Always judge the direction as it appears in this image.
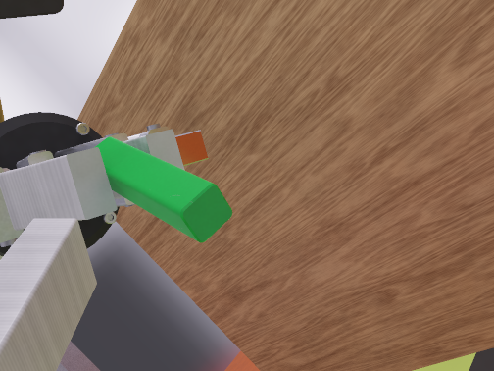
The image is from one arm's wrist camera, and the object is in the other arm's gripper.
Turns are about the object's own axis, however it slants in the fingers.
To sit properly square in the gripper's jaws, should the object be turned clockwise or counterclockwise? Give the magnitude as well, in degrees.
clockwise, 25.2°
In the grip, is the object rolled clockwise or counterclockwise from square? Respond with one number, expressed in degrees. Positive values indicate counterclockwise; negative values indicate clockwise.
25.2
